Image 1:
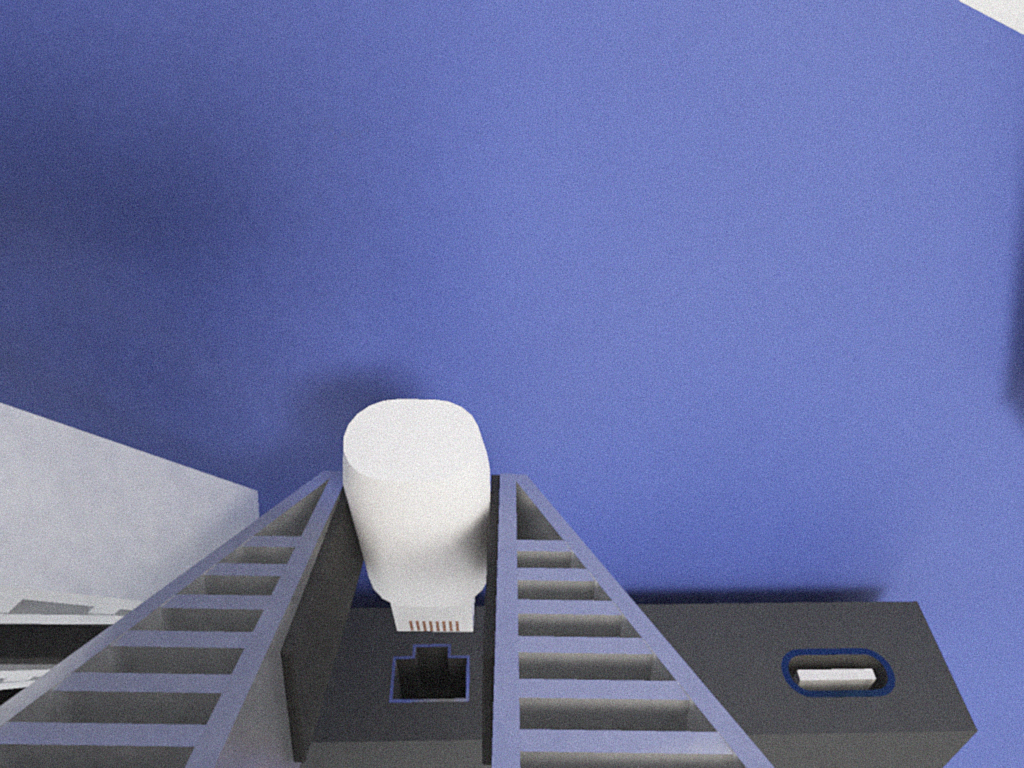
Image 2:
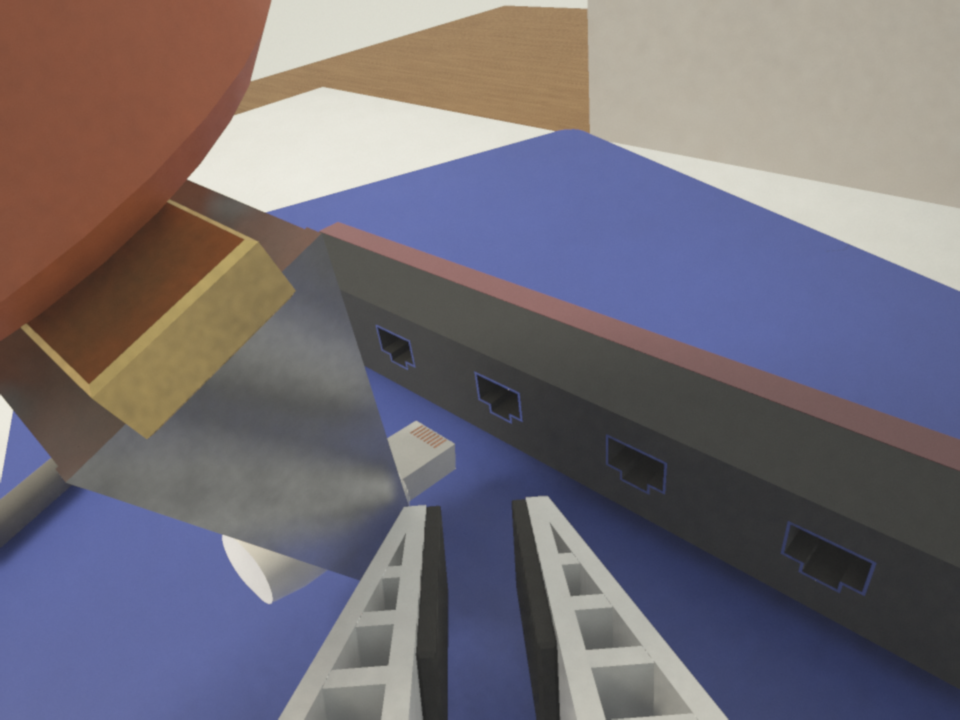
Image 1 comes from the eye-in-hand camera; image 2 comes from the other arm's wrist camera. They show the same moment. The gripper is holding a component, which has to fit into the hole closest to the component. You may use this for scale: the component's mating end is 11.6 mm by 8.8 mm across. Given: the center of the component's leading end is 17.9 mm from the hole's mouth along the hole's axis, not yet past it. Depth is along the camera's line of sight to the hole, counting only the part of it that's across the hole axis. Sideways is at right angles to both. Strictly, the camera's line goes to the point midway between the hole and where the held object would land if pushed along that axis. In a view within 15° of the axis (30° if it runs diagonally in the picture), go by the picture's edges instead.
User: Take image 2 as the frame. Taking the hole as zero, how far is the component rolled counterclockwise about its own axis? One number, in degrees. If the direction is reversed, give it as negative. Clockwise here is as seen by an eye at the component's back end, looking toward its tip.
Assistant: -2
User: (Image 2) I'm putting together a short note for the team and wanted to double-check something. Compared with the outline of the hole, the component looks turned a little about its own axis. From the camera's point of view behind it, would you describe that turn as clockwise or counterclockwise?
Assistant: Clockwise
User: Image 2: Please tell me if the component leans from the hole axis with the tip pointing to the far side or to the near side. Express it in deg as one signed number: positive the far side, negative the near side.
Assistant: +6
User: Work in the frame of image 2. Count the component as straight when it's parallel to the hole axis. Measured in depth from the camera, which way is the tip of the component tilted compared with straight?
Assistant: Away from the camera
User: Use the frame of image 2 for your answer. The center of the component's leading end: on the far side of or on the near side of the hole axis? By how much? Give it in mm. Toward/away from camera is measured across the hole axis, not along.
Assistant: Far side, 2.6 mm
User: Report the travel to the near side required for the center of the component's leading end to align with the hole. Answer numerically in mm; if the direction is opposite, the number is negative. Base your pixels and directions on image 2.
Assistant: +2.6
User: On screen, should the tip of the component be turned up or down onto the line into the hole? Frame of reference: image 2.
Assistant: up
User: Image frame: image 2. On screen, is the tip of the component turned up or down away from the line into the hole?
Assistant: down
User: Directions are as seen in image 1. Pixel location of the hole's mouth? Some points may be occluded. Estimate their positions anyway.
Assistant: (430, 678)
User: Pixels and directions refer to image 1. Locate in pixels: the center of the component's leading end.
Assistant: (436, 611)
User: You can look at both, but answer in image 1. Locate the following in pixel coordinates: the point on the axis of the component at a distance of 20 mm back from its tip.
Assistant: (427, 548)
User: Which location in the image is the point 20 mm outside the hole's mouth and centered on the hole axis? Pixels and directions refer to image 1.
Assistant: (423, 614)
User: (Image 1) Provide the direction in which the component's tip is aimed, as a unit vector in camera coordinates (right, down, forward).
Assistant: [-0.01, 0.65, 0.76]
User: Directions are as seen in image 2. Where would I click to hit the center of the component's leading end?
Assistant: (436, 443)
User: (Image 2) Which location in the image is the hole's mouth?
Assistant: (498, 396)
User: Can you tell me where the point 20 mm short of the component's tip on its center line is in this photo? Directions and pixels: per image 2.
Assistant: (362, 492)
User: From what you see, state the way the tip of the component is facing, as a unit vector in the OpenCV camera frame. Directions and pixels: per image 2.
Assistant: [0.68, -0.39, 0.62]
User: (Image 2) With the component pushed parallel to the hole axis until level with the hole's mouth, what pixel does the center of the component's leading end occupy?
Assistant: (493, 399)
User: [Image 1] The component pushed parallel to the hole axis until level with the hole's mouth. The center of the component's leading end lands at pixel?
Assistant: (441, 668)
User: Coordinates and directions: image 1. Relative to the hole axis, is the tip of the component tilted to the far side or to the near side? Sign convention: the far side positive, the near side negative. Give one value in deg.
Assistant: +7
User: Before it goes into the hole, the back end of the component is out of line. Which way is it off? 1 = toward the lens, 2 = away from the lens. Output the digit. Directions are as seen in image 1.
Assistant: 1
